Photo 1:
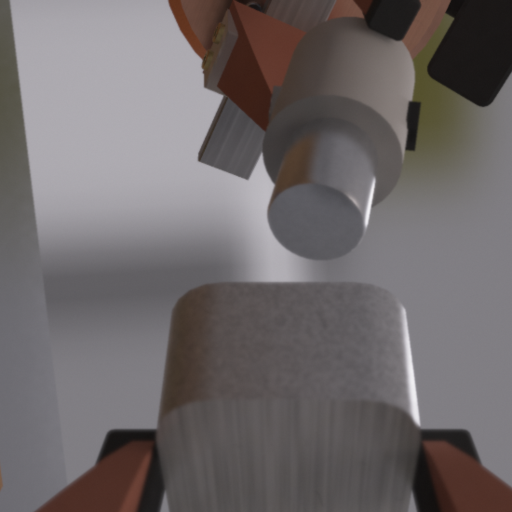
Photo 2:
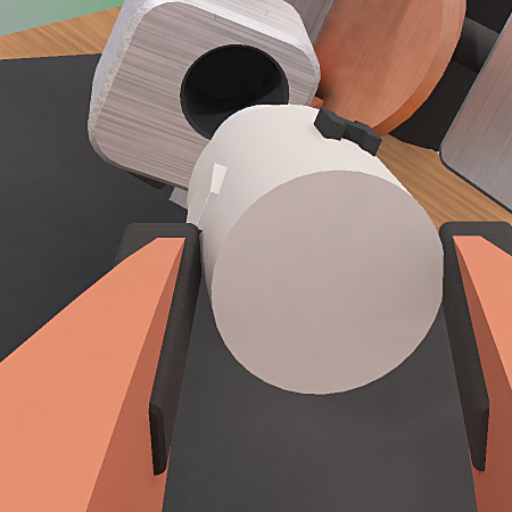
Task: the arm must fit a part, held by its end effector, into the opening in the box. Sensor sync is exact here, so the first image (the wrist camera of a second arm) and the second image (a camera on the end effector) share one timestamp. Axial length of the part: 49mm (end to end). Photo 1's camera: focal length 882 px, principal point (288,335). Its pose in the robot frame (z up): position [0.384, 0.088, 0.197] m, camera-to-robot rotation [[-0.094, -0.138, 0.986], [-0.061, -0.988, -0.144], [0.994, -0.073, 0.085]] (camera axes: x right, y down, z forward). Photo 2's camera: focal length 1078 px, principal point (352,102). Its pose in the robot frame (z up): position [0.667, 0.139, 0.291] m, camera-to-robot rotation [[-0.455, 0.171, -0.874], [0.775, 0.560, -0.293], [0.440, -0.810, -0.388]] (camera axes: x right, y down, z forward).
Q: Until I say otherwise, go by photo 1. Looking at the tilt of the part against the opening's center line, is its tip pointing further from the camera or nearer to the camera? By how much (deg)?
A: 1.4° nearer
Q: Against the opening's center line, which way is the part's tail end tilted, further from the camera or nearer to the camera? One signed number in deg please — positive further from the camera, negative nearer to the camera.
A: 1.4
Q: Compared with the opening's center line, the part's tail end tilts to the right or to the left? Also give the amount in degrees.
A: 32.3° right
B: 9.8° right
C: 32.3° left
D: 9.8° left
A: B
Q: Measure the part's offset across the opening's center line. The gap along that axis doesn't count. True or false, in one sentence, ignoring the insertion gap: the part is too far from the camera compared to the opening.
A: False, it is not too far from the camera.
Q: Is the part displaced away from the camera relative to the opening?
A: No
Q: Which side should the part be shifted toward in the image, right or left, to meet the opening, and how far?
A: Left, 1.1 mm
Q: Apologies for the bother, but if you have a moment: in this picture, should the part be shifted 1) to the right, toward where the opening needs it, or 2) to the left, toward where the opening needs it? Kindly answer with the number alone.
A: 2
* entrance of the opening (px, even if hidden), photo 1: (312,340)
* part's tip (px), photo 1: (315,223)
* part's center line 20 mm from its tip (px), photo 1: (332,156)
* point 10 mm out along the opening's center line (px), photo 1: (310,294)
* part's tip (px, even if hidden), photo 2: (262,157)
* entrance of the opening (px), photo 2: (235,95)
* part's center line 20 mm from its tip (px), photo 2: (285,199)
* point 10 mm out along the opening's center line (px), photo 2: (239,119)
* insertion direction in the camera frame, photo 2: [-0.17, -0.39, 0.90]
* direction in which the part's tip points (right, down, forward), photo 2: [-0.23, -0.23, 0.95]
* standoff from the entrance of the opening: 25.2 mm
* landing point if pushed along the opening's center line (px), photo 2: (248,94)
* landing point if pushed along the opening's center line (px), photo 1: (319,331)
